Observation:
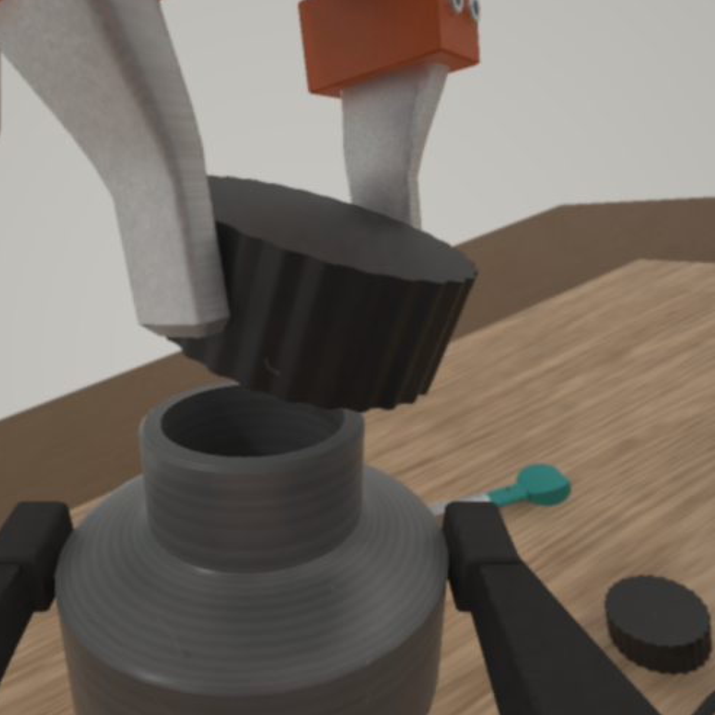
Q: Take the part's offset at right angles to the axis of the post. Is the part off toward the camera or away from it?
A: toward

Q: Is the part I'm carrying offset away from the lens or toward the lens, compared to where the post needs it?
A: It's offset toward the lens.

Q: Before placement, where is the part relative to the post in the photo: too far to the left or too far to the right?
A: It's too far to the right.

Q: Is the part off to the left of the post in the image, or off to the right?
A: It's off to the right.

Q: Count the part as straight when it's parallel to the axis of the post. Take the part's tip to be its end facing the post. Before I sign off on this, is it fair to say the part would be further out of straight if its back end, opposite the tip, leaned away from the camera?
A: No

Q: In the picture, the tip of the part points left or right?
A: left
